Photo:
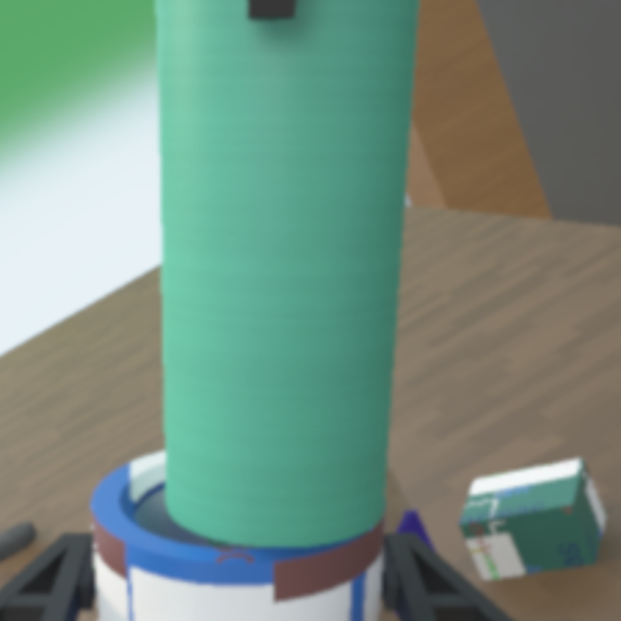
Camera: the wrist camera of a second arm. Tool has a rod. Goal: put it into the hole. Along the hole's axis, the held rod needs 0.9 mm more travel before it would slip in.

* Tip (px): (275, 502)
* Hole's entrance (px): (238, 495)
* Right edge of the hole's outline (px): (344, 496)
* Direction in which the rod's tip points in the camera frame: [-0.01, 0.93, 0.38]
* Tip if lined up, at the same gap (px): (238, 489)
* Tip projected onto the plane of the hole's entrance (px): (275, 508)
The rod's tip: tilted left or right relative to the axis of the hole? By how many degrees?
Left, 1°
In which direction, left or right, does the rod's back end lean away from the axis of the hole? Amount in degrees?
Right, 1°
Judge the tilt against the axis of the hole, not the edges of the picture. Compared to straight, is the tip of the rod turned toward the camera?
Yes
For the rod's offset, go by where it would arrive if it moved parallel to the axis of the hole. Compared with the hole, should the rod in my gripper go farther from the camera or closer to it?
It should go farther from the camera.
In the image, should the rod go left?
Yes
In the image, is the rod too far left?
No
